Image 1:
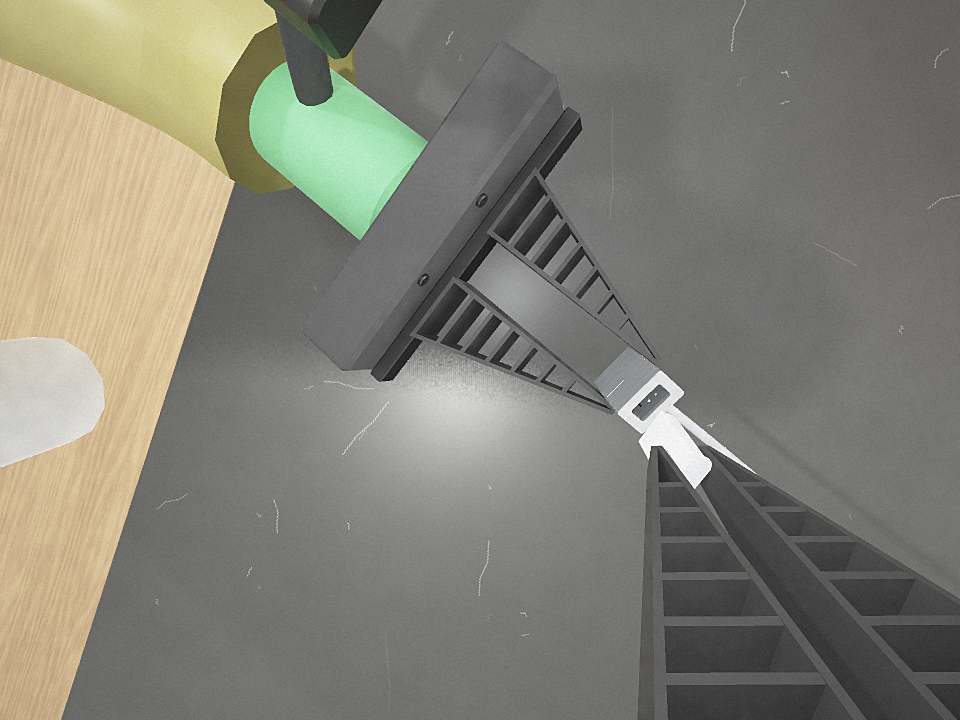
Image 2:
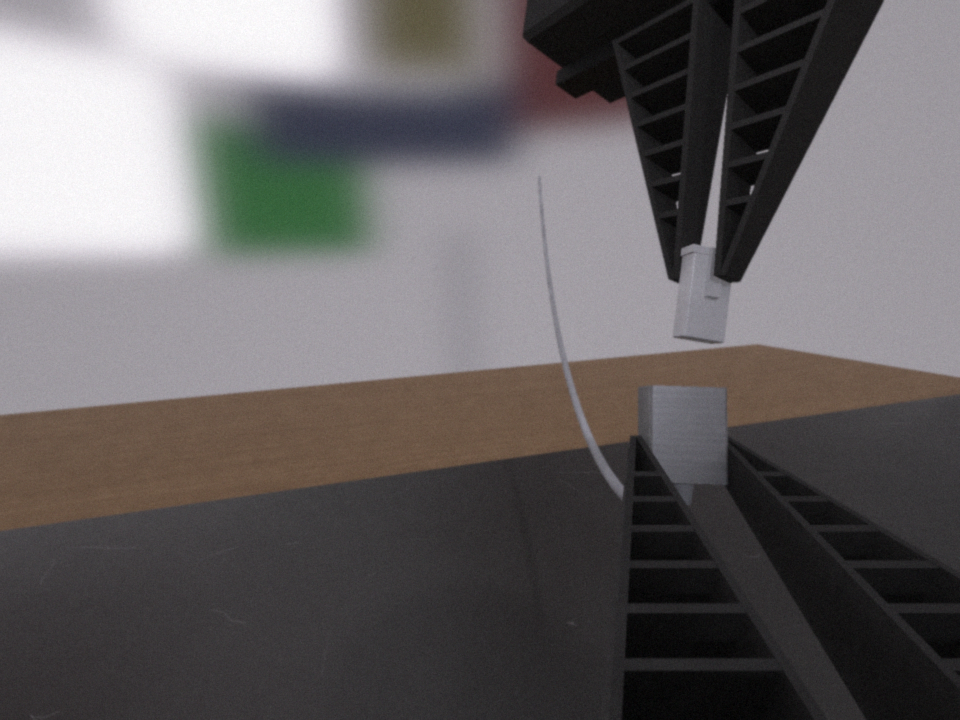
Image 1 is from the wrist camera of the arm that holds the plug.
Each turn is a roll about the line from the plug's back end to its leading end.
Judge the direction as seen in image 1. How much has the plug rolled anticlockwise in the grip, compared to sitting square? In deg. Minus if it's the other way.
-27
